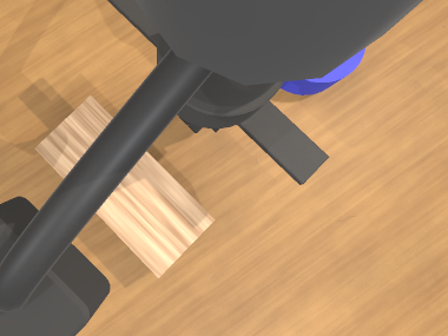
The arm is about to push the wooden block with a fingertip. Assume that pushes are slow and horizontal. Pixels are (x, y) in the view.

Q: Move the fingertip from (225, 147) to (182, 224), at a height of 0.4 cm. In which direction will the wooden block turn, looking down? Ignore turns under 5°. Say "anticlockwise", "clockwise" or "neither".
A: clockwise
